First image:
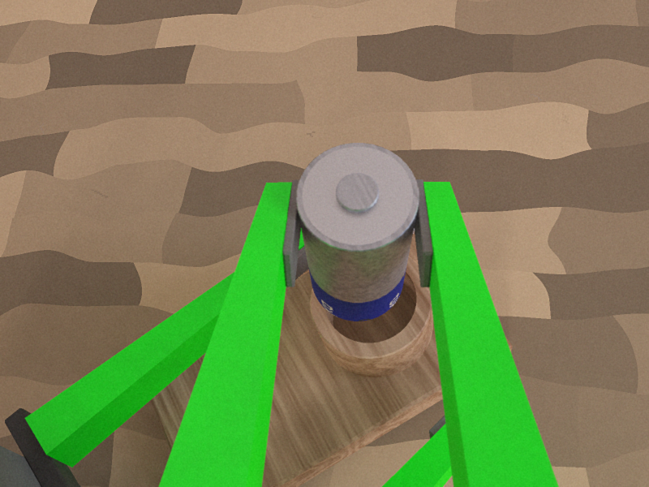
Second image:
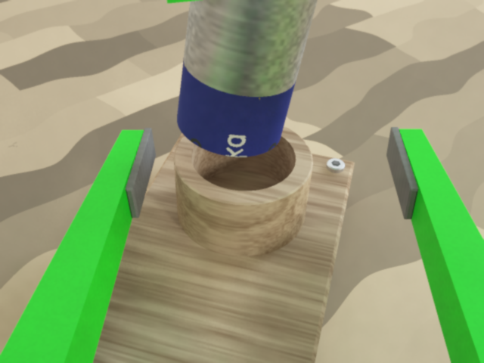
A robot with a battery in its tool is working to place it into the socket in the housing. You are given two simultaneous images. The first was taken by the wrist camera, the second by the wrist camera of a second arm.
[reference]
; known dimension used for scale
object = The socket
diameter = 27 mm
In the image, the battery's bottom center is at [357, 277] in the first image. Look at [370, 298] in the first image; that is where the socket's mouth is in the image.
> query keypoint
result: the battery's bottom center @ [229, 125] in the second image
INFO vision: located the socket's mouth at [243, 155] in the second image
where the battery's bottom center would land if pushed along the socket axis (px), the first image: [361, 290]
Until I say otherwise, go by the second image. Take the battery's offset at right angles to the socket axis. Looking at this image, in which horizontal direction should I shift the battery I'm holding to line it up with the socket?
To the right.
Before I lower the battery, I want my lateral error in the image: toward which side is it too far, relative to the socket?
The left.
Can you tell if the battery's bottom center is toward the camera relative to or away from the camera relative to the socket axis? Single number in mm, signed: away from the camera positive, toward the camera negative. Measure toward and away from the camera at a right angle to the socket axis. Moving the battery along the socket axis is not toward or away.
0.1
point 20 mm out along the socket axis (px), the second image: [246, 88]
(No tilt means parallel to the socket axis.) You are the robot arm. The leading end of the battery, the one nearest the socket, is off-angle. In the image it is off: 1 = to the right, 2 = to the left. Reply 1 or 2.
2
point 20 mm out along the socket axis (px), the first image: [362, 269]
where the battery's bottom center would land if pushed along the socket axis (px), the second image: [228, 154]
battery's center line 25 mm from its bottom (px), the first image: [357, 241]
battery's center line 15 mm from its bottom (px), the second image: [239, 71]
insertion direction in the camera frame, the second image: [-0.03, 0.75, 0.67]
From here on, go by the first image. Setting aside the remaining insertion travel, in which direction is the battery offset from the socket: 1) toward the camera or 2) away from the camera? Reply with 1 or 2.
2
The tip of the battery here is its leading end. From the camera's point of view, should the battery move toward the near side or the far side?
Toward the near side.
